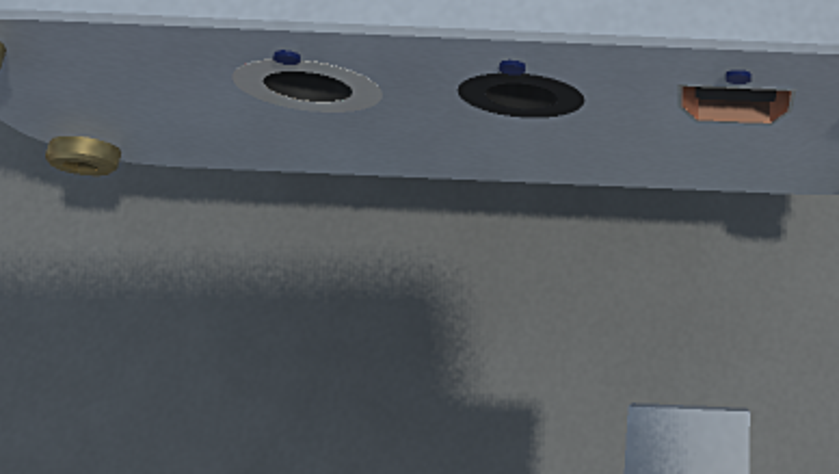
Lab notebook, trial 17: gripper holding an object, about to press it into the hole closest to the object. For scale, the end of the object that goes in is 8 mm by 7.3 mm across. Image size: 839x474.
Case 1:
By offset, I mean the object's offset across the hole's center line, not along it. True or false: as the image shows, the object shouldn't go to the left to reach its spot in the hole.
True

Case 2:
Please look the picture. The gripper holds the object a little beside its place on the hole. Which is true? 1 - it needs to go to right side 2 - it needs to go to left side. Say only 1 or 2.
1

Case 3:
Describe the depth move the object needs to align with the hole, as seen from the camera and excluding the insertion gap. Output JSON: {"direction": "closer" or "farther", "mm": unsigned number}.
{"direction": "farther", "mm": 4.9}
